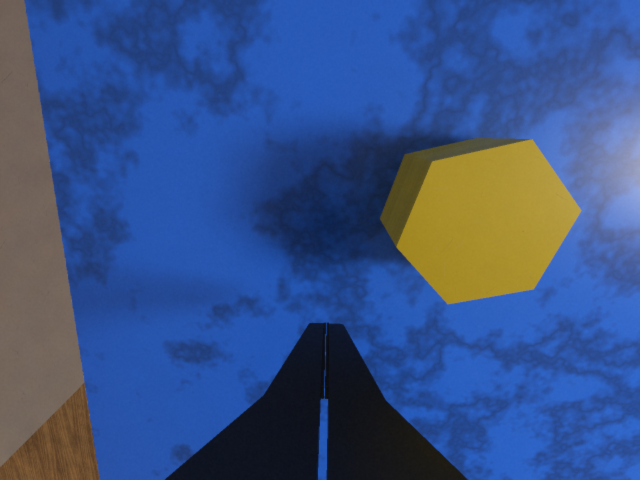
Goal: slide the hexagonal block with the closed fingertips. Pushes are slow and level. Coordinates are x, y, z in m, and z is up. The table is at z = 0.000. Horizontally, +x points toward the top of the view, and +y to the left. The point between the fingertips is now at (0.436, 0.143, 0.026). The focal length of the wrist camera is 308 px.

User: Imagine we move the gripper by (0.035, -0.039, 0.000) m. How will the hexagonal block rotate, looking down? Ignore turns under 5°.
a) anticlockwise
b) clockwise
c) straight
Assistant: c

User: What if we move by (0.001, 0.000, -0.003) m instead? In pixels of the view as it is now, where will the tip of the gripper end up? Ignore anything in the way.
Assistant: (326, 320)

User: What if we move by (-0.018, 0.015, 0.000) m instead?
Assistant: (288, 366)

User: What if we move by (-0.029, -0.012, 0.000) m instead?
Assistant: (356, 389)

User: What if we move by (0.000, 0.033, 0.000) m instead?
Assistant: (239, 325)
